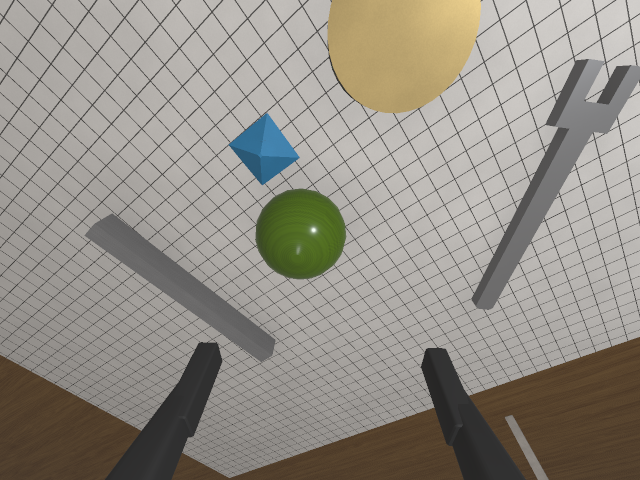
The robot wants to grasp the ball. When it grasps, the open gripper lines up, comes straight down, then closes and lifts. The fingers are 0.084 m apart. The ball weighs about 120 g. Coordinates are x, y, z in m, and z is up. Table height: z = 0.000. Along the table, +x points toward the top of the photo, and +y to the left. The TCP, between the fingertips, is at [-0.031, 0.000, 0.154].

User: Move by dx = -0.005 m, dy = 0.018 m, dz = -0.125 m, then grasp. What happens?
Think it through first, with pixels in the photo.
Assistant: Open fingertips: [251, 228] and [353, 230]
Their height above the table: 0.028 m
Way in: clear.
The fingers overlap it by 0.043 m from their tips.
Width at the pads: 0.071 m
Once gripped, the pads press on it head-on.
Weight: about 120 g
Center of mass: [301, 234], 0.003 m horizontally from the middle of where it's gripped
The pads can hold that.
Answer: It's held firmly, and lifts cleanly.
